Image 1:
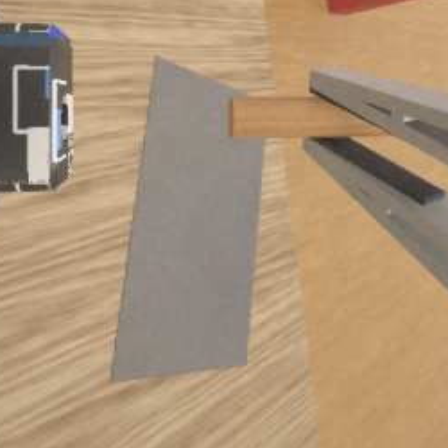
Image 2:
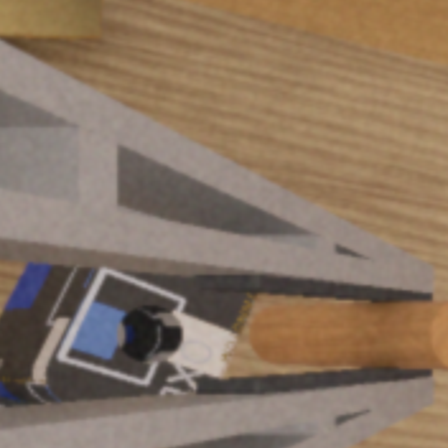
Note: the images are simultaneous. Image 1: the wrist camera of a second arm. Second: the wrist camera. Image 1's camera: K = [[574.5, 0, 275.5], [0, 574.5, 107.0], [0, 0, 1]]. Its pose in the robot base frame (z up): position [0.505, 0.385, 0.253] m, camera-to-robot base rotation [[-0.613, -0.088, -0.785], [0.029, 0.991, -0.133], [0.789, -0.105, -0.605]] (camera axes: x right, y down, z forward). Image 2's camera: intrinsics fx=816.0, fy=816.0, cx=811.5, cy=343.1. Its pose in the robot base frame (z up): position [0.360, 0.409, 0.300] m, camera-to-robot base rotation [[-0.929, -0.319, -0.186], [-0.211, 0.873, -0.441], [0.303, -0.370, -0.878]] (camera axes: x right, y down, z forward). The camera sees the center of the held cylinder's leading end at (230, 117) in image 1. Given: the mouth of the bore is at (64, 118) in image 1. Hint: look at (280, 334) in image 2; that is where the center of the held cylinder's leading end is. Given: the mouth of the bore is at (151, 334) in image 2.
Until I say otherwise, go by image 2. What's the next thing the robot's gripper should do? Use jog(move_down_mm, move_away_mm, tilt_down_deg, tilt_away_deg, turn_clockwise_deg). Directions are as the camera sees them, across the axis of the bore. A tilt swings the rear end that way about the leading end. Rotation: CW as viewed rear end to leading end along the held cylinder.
jog(0.0, 0.1, 0, 0, 0)
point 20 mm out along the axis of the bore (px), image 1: (162, 117)
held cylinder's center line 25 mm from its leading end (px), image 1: (338, 117)
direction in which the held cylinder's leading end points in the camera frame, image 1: [-0.98, 0.00, -0.21]
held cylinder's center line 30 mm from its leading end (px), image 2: (421, 335)
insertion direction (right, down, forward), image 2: [-0.91, -0.01, 0.42]
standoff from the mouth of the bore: 34.7 mm
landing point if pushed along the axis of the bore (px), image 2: (150, 334)
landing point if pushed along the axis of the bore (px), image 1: (64, 118)
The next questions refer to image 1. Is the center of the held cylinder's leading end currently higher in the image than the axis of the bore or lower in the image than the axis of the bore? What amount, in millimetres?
0.0 mm
